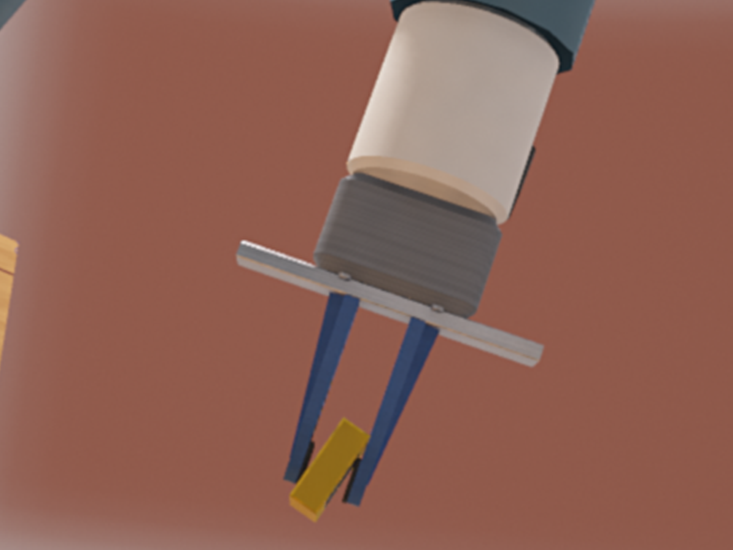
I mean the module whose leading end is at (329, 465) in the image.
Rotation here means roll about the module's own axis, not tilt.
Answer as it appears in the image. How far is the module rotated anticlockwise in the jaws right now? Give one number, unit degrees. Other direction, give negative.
-15

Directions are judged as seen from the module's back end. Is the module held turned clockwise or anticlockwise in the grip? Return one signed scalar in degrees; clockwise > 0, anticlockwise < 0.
-15
